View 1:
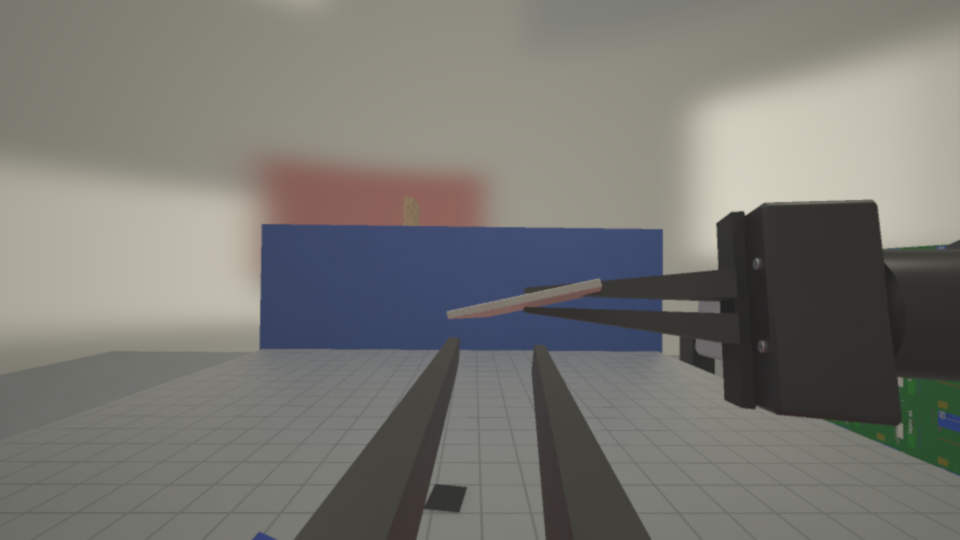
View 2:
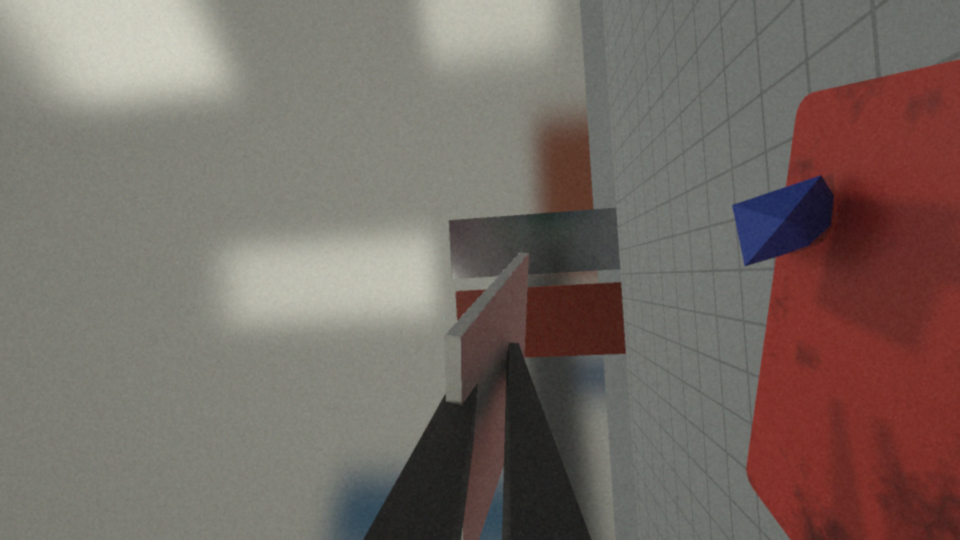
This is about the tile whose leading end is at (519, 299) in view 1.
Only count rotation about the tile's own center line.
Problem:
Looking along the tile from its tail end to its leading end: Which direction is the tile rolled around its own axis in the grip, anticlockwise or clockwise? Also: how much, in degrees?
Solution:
clockwise, 13°
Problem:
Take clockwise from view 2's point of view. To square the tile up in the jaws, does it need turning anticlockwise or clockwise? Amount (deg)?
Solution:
anticlockwise, 13°
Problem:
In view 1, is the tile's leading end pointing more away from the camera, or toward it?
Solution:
toward
